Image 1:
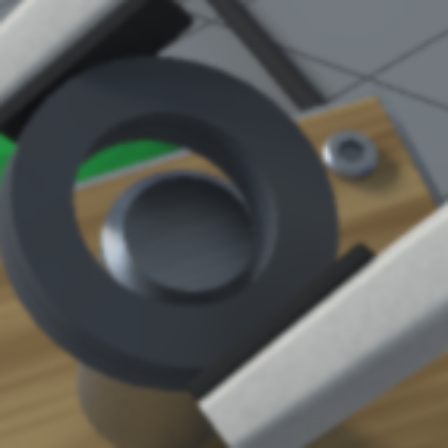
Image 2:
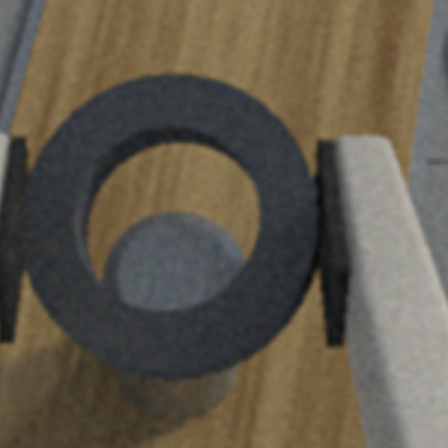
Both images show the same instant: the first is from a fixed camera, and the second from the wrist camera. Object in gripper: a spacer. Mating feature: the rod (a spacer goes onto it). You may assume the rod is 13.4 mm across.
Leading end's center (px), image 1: (158, 235)
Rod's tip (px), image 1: (188, 232)
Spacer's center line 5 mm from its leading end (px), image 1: (176, 209)
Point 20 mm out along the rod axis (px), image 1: (218, 97)
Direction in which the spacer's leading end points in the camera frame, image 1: [-0.25, 0.47, 0.85]
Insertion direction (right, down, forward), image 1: [-0.08, 0.56, 0.82]
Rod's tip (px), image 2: (176, 276)
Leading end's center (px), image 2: (176, 231)
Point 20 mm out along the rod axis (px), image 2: (177, 196)
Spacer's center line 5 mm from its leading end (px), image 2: (166, 216)
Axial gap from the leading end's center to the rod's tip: 2.7 mm
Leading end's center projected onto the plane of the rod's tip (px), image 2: (175, 240)
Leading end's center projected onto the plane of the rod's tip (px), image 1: (154, 252)
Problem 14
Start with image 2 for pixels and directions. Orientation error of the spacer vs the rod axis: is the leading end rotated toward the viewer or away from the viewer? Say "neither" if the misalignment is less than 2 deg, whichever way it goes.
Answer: Away
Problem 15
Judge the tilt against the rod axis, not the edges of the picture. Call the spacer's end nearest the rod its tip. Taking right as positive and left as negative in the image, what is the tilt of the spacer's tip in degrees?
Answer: 10°
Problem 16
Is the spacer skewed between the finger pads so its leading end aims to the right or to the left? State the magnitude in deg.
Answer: Right, 10 deg
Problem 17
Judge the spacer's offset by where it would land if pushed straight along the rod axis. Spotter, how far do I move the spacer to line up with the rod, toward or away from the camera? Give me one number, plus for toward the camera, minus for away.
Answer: +3.3 mm
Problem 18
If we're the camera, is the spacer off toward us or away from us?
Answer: away from us
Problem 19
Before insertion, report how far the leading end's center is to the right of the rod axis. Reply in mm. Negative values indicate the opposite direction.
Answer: -0.1
